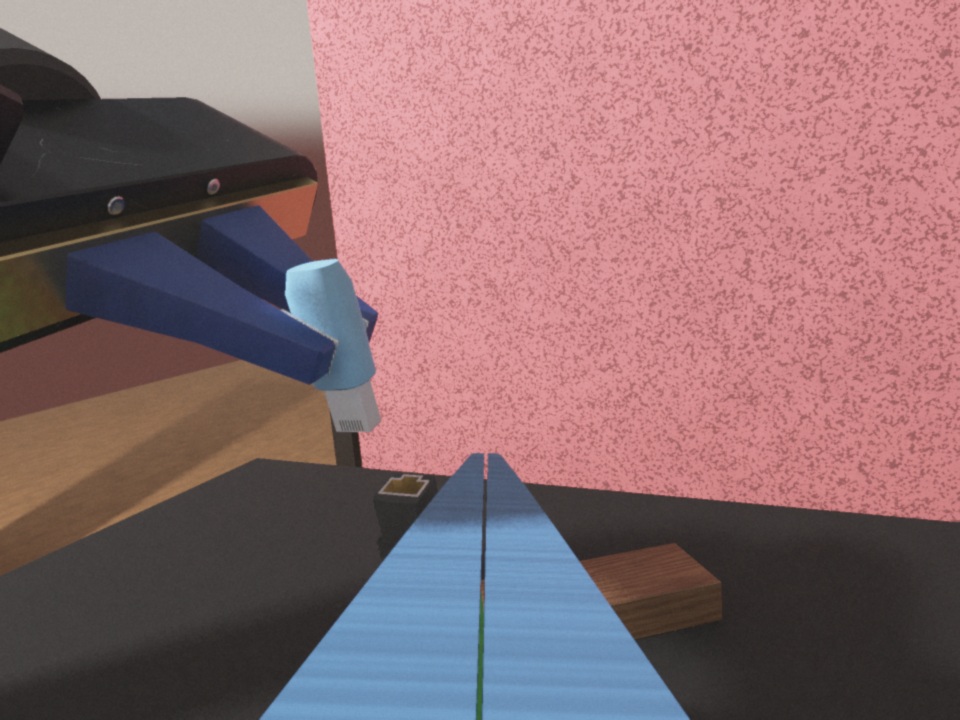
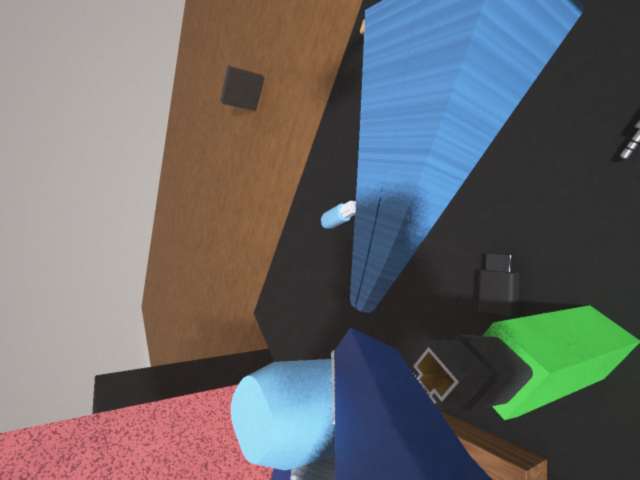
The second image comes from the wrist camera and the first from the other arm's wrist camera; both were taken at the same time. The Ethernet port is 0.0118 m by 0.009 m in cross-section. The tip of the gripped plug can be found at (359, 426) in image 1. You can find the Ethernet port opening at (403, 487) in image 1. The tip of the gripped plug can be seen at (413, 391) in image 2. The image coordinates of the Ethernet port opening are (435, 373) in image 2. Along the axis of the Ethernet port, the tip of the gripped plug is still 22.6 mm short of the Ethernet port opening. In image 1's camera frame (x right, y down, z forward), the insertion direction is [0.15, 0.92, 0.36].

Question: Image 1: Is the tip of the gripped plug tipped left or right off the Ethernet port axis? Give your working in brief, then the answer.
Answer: Tip at (359, 426)
30 mm back along its center line: (331, 330)
If it were straight, that would be at (334, 330)
The difference has a component of 3.2 px left
At about 3.74 px/mm, that's 3.2 / 3.74 = 0.9 mm
Its tail end leans asin(0.9 / 30) = 2° that way, so its tip points right
Answer: Right

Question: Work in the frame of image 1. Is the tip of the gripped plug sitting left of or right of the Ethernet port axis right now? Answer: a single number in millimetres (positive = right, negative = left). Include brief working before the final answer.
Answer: Tip at (359, 426), Ethernet port at (403, 487)
Gap along the axis ≈ 22.6 mm
Pushed straight in, it lands at (375, 492)
Its miss has a component of 28.5 px left
Scale that way ≈ 3.34 px/mm
Offset = 28.5 / 3.34 = 8.5 mm
Answer: -8.5

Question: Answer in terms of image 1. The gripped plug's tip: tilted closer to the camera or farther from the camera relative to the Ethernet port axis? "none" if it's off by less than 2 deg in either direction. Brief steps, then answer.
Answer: If it were straight, the gripped plug would be seen about 65° from end-on
It's seen about 66° from end-on
Its tail end leans 66 - 65 = 1° farther from the camera, so its tip points closer to the camera
Answer: none

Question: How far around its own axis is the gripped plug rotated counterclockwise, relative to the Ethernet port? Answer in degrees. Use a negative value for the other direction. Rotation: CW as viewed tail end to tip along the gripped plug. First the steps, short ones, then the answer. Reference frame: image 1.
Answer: Across its tip, its midline runs from (342, 426) to (376, 427)
Matched to the Ethernet port, that would run from (342, 426) to (376, 427)
So it's rolled about 0°
Answer: 0

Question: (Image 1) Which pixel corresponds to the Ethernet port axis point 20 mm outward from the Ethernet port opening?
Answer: (390, 429)

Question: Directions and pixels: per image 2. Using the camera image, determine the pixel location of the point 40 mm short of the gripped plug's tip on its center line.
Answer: (289, 411)

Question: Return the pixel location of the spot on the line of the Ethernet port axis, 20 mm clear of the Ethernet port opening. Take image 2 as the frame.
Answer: (394, 376)

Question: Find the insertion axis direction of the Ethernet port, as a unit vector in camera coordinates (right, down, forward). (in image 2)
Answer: [0.75, 0.19, 0.63]

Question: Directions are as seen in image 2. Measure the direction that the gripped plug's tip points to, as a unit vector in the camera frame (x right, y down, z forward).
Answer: [0.74, 0.17, 0.65]

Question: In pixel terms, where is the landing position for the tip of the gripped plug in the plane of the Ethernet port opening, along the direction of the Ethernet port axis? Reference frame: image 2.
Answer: (460, 386)
